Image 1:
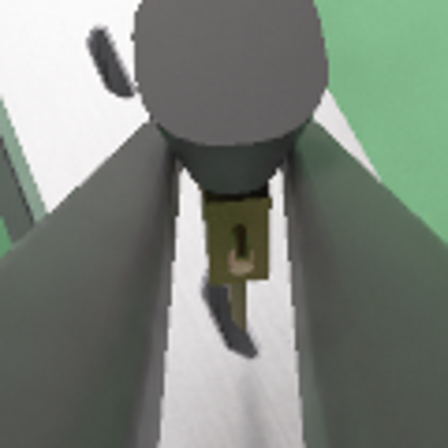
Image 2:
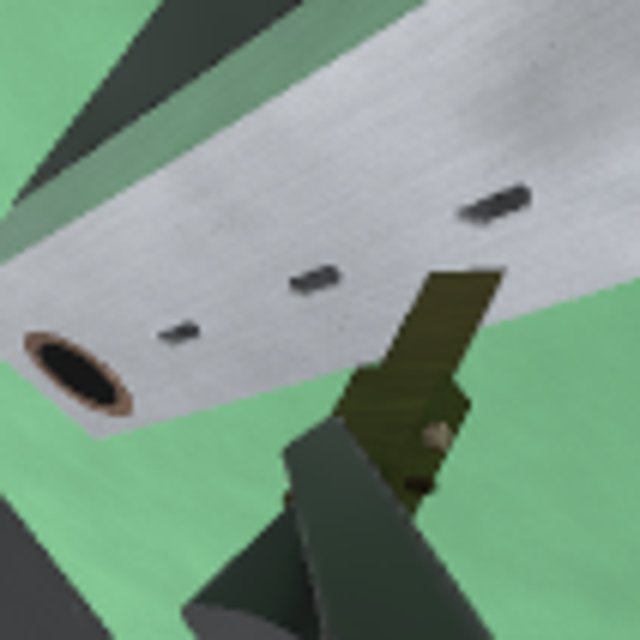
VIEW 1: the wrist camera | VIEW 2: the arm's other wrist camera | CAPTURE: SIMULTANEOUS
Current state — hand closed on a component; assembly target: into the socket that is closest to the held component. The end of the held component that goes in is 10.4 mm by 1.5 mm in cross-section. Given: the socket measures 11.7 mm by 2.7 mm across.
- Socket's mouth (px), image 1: (227, 313)
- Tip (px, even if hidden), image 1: (234, 290)
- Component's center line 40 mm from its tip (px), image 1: (229, 80)
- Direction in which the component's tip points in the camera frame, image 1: [0.01, 0.63, 0.78]
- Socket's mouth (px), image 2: (496, 209)
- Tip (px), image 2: (470, 274)
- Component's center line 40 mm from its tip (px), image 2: (287, 613)
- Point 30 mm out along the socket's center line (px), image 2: (364, 440)
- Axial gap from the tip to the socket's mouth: 9.5 mm
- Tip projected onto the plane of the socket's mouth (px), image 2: (508, 204)
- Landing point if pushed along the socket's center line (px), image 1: (234, 329)
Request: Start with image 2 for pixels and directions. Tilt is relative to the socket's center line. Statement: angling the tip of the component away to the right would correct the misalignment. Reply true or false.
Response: true
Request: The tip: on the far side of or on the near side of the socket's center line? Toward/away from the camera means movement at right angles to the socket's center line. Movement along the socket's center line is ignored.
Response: Near side
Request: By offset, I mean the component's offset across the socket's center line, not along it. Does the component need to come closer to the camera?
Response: No.
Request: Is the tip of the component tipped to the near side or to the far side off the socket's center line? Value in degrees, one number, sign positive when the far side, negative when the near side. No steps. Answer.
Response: 1
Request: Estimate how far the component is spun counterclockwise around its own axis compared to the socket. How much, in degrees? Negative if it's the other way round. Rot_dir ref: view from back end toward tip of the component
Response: -17
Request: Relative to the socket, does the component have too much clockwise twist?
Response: Yes.
